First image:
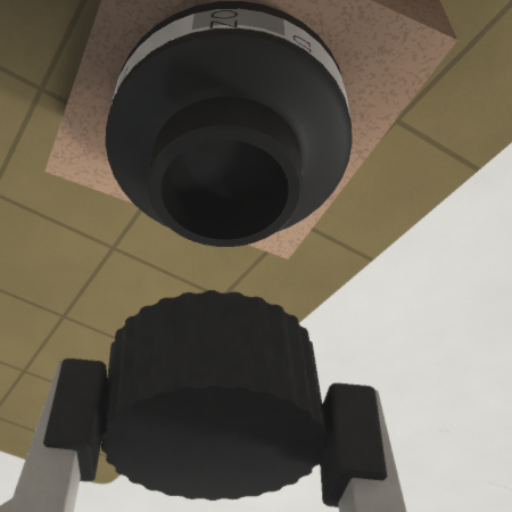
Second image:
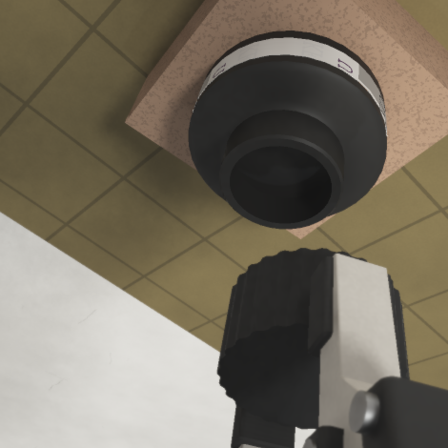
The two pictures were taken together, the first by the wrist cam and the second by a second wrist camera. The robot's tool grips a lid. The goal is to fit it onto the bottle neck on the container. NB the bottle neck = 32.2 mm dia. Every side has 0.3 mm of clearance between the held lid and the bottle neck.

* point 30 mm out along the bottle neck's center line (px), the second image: [266, 277]
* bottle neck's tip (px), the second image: [280, 187]
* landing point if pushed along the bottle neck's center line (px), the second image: [322, 202]
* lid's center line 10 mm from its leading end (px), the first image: [212, 404]
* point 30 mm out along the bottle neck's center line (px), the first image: [218, 300]
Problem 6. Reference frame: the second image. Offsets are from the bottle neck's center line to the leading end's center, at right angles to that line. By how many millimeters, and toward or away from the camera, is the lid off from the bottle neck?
3.8 mm away from the camera.
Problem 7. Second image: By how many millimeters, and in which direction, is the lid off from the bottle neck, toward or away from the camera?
3.8 mm away from the camera
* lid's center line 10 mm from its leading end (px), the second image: [312, 346]
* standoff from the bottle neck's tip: 34.0 mm
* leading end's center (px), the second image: [314, 308]
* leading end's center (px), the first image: [210, 358]
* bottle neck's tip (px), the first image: [224, 192]
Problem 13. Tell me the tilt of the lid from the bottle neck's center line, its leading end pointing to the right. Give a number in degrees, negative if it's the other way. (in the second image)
-1.2
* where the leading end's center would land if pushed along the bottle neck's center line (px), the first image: [217, 234]
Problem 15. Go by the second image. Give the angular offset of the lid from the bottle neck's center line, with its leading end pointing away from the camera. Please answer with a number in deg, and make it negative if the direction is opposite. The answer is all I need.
3.5
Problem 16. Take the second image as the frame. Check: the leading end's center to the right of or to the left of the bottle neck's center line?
right
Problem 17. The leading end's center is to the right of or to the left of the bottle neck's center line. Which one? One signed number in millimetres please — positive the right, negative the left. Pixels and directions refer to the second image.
11.2
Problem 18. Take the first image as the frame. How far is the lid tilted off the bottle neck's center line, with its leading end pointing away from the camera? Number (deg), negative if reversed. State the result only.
-0.3
